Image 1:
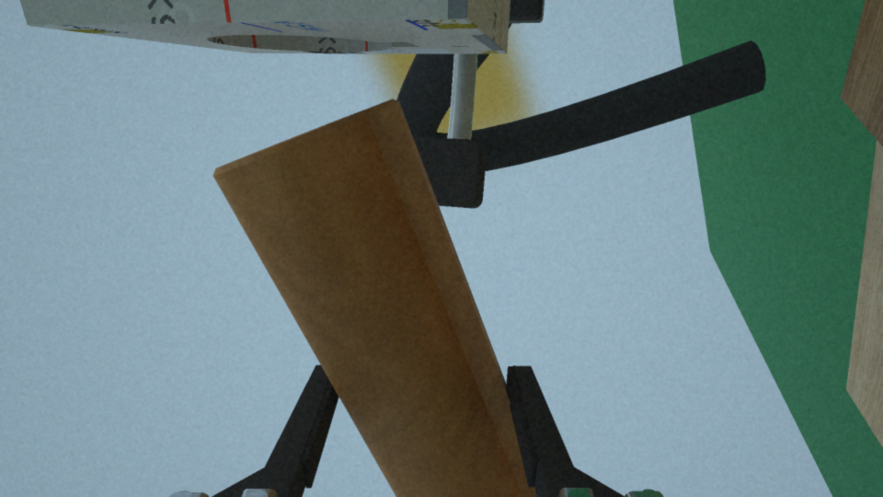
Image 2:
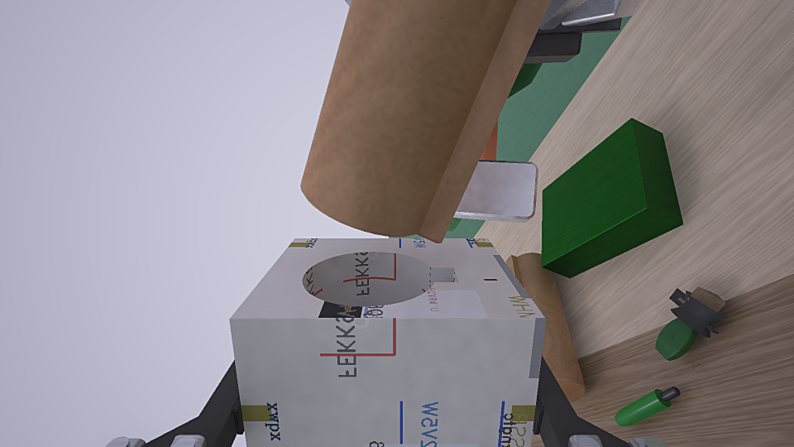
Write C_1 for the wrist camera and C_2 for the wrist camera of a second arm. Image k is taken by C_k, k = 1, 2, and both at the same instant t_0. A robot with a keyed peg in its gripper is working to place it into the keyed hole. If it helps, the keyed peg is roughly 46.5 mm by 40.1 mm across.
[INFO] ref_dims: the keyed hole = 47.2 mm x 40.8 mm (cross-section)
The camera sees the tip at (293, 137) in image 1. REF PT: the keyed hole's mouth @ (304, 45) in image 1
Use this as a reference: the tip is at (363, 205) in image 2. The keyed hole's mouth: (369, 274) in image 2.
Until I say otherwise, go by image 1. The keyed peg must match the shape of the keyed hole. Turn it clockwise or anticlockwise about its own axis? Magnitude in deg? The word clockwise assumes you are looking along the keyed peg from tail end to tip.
14° anticlockwise
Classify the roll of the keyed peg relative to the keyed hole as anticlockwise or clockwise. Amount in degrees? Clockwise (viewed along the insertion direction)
14° clockwise
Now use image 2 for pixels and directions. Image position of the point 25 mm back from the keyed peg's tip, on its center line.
(391, 128)
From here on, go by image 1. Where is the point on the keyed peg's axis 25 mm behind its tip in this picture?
(338, 229)
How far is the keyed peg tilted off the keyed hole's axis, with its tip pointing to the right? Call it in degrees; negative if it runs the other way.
-20
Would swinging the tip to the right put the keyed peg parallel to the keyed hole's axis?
yes
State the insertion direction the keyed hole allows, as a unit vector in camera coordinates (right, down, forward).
[0.02, -0.94, -0.35]
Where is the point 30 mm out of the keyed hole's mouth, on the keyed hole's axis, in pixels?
(315, 172)
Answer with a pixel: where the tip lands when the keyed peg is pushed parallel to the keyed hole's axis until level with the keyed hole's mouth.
(284, 42)
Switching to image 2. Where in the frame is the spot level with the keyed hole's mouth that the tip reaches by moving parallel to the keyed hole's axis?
(365, 267)
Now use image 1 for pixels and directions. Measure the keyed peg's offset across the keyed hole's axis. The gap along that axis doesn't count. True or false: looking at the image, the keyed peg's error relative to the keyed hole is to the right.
False
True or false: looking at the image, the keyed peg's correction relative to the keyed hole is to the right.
True
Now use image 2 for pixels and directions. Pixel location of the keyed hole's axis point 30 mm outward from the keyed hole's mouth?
(367, 178)
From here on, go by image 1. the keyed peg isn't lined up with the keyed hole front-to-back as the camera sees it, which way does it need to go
back, away from the camera
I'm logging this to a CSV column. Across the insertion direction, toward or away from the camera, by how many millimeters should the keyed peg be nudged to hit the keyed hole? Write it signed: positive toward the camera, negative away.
-4.0
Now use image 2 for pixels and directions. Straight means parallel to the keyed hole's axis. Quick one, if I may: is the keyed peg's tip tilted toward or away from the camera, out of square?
Away
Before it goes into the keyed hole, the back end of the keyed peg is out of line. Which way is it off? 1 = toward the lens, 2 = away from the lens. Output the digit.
1
